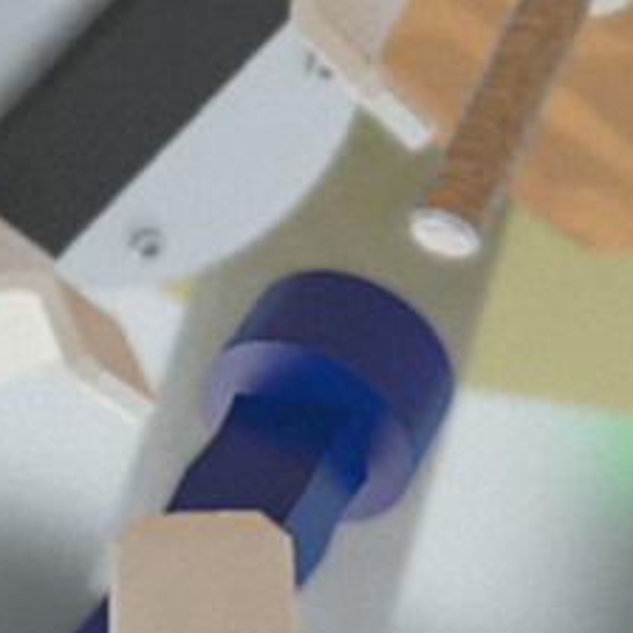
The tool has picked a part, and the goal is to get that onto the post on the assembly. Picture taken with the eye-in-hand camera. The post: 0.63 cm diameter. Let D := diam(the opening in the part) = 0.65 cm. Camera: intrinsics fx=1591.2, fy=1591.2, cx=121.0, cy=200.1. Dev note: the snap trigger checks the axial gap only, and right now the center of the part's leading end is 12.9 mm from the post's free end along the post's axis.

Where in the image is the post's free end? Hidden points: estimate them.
[441, 238]
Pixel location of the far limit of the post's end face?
[434, 252]
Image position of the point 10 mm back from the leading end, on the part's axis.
[301, 435]
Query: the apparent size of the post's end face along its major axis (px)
63
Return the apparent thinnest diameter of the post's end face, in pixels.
31
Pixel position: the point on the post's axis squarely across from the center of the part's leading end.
[380, 363]
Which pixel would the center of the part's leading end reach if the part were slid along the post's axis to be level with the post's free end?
[411, 232]
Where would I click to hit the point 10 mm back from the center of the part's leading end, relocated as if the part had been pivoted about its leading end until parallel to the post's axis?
[298, 460]
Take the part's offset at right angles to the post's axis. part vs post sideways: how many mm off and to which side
2.4 mm, left
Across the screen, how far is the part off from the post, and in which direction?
2.4 mm to the left
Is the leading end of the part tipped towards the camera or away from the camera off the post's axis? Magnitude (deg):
20° away
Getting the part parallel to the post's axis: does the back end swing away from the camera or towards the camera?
Away
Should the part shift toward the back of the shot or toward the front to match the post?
Toward the front
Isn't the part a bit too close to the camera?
No
